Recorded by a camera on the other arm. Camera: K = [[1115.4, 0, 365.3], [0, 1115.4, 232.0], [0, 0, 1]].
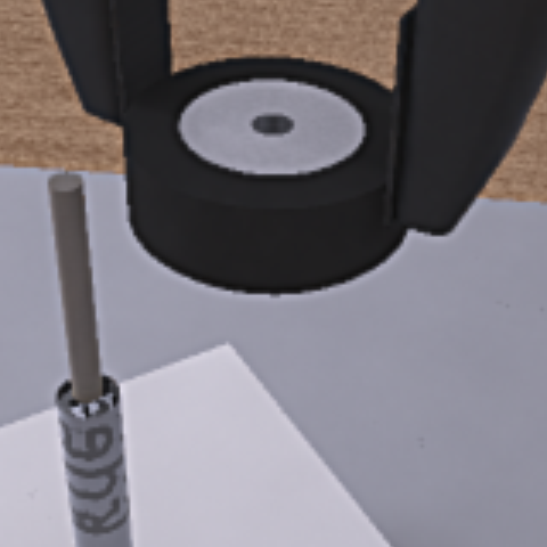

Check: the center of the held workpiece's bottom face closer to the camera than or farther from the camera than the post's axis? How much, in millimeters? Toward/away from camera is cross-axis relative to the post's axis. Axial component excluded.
Closer, 10.0 mm
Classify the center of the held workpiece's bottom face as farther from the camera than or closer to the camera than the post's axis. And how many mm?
Closer, 10.0 mm
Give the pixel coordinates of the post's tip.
[65, 181]
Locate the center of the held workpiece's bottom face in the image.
[271, 209]
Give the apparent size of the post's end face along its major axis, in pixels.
36 px
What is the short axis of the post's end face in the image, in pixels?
19 px
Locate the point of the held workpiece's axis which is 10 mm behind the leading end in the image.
[272, 151]
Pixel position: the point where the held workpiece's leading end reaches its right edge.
[407, 204]
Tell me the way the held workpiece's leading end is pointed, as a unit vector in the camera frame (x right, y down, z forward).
[-0.07, 0.81, 0.59]
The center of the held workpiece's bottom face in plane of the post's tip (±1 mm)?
Yes
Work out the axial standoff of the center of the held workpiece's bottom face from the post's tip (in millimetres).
0.6 mm
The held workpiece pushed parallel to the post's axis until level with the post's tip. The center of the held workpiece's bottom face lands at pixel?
[270, 213]
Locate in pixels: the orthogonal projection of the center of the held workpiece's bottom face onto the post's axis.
[64, 177]
